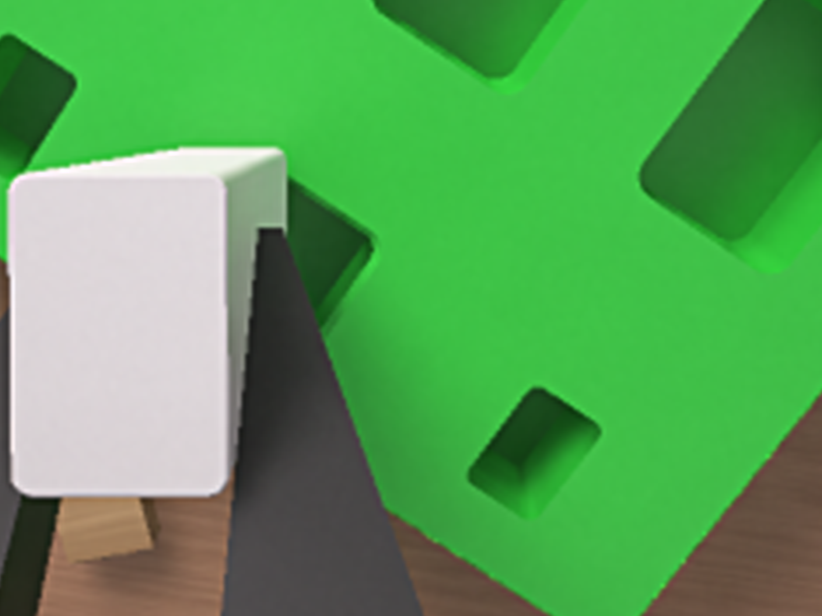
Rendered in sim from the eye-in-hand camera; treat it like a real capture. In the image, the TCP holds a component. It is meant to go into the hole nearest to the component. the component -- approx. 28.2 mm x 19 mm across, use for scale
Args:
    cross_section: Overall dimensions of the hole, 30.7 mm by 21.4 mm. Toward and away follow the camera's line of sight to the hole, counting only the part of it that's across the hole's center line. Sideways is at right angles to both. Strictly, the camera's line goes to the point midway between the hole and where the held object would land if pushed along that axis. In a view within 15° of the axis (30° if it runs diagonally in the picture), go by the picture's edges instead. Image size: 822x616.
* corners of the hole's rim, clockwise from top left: (273, 175), (380, 246), (279, 390), (174, 321)
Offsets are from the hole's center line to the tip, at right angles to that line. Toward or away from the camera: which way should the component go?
Away from the camera
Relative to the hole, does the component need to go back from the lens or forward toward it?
Back from the lens, 5 mm.
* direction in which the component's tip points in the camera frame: [0.00, -0.03, 1.00]
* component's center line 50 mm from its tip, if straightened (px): (165, 338)
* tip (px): (228, 235)
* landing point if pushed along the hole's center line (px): (232, 229)
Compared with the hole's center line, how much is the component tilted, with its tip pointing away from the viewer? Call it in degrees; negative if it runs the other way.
9
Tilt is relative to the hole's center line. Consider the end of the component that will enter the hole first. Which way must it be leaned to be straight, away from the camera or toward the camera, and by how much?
Toward the camera, 9°
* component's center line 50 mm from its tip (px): (181, 278)
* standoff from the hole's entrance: 5 mm
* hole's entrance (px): (276, 284)
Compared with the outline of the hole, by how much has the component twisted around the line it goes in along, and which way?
Anticlockwise, 34°.
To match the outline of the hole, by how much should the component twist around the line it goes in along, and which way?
Clockwise, 34°.
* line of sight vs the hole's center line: 18 degrees
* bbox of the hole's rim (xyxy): [174, 175, 380, 390]
